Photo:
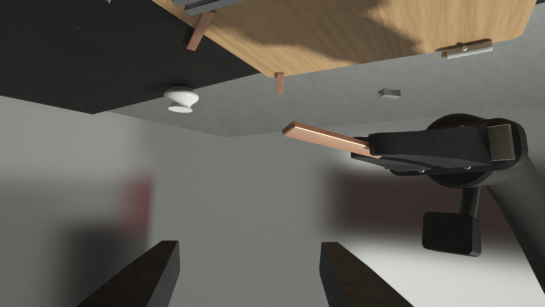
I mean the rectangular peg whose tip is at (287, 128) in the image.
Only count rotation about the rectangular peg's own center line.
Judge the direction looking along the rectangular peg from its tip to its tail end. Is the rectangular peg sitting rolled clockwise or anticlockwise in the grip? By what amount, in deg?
20.8° anticlockwise
